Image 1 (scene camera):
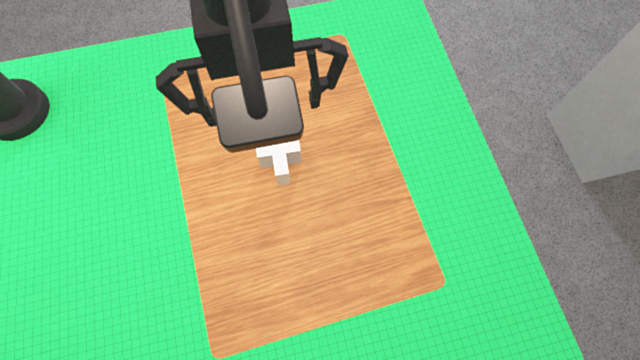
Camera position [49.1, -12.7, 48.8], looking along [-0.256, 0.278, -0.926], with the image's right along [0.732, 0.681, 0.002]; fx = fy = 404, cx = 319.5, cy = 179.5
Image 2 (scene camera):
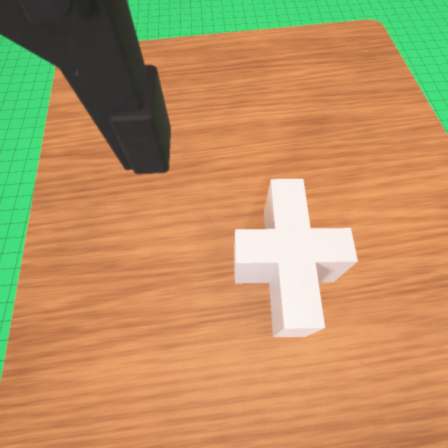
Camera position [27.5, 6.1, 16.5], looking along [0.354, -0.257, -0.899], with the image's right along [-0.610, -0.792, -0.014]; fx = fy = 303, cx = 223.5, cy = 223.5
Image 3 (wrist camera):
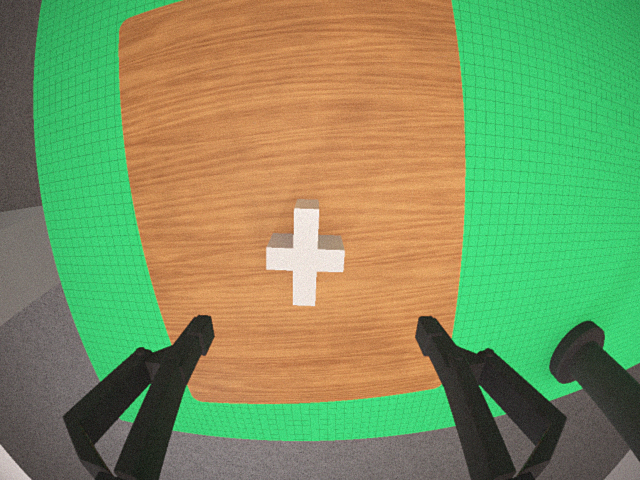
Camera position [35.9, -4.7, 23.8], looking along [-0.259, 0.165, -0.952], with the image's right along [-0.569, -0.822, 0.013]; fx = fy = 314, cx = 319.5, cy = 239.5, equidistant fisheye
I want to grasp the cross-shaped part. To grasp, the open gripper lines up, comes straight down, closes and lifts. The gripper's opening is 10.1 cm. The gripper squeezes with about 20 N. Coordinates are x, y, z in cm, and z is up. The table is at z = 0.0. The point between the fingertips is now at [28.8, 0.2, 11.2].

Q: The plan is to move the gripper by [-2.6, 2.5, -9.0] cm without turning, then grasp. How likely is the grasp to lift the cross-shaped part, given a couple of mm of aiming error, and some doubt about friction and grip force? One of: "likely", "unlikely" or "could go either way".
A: could go either way

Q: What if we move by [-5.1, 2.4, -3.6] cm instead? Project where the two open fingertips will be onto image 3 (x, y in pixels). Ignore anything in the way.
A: [254, 365] and [402, 364]
